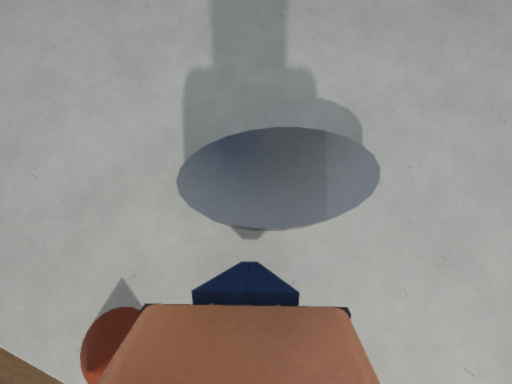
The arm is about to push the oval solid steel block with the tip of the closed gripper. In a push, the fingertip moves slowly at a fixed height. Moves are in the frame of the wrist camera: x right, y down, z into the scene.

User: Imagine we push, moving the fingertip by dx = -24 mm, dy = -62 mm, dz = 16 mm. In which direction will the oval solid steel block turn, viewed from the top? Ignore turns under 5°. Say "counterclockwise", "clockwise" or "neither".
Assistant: clockwise
